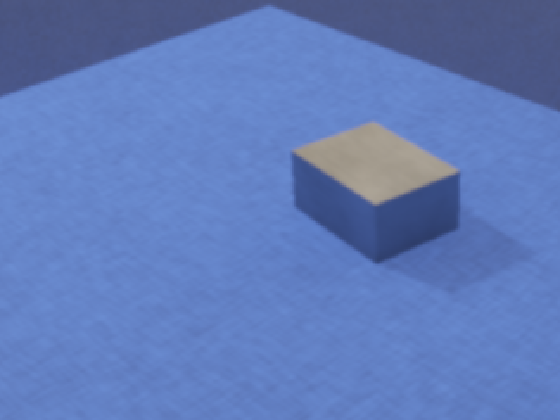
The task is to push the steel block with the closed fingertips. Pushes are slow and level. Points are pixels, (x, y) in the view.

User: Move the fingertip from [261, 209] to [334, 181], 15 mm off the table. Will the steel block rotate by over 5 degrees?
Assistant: Yes
